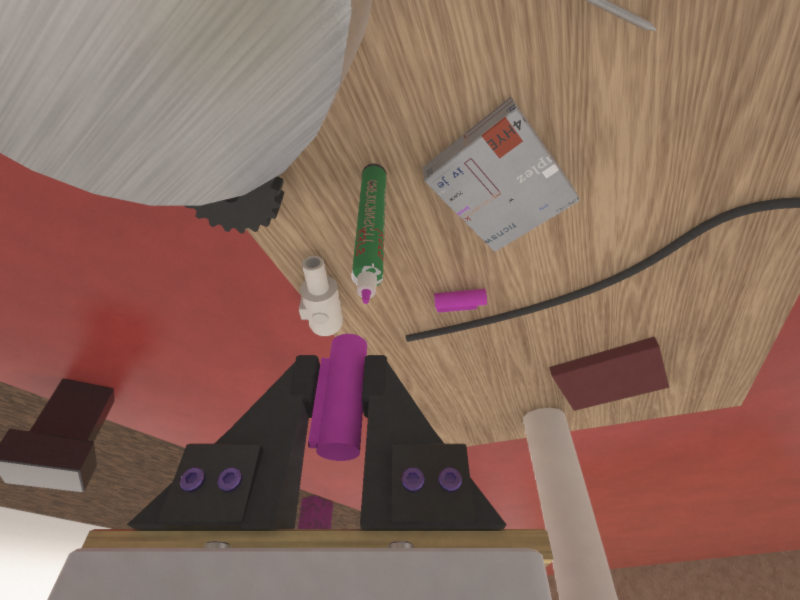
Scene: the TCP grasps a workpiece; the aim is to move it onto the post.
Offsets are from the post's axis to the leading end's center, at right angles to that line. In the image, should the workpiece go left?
No
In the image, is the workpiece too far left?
Yes
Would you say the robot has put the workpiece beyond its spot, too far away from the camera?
No
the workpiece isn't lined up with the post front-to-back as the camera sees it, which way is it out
forward, toward the camera
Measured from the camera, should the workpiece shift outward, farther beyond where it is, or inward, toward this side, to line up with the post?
Outward
